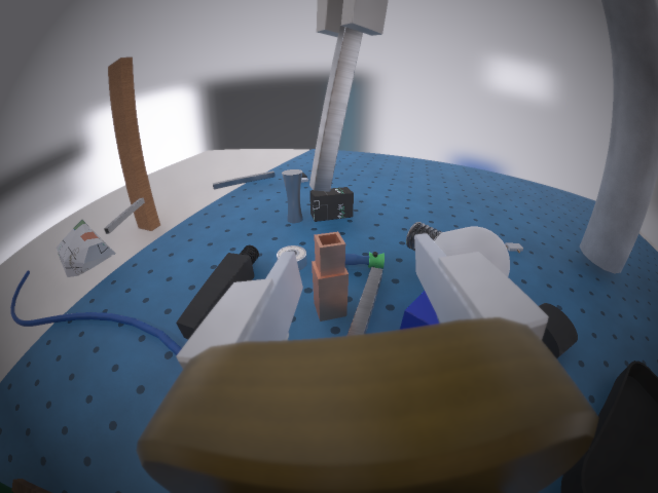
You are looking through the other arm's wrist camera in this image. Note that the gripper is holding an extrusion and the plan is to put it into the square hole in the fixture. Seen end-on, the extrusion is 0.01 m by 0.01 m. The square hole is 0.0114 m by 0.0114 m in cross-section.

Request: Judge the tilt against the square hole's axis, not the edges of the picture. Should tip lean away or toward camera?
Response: away
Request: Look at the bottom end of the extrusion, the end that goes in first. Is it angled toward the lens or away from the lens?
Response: toward
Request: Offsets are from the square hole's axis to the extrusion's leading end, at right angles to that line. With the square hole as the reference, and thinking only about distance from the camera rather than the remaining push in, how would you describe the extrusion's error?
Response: Further from the camera than the target
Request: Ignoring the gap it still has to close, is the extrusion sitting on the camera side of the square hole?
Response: No
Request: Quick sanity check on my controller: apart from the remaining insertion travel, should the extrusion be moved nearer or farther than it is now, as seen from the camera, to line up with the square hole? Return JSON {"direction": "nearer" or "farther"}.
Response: {"direction": "nearer"}
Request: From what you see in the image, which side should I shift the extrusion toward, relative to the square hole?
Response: The right
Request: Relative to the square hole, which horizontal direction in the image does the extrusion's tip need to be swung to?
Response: Right
